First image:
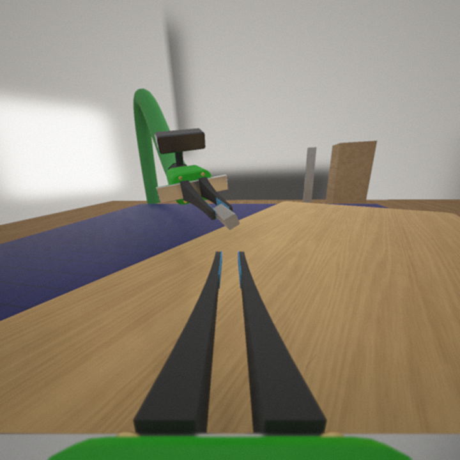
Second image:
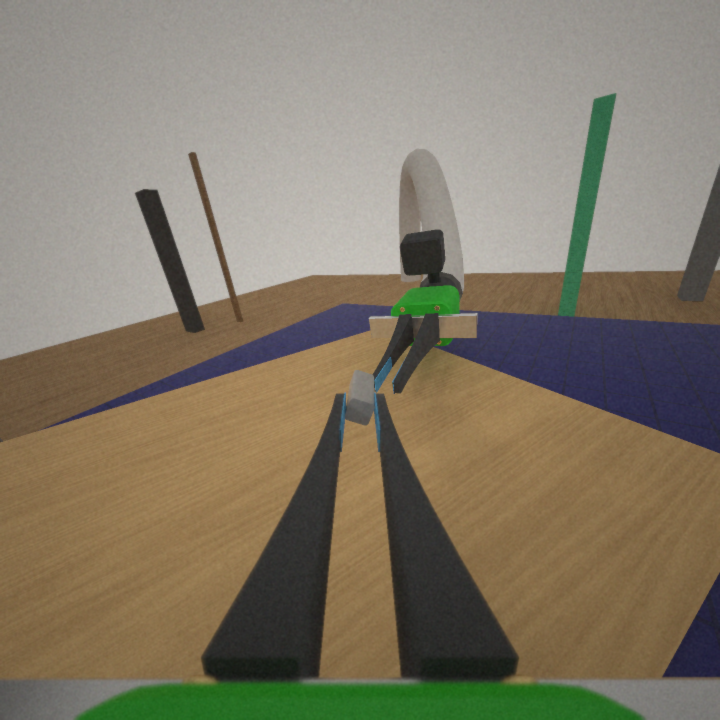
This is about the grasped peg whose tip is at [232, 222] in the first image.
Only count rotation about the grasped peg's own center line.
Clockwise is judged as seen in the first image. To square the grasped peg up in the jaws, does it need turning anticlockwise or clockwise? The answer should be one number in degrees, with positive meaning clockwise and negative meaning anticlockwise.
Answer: +18

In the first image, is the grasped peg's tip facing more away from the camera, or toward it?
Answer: toward

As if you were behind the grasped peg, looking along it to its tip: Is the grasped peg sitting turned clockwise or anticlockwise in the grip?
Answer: clockwise
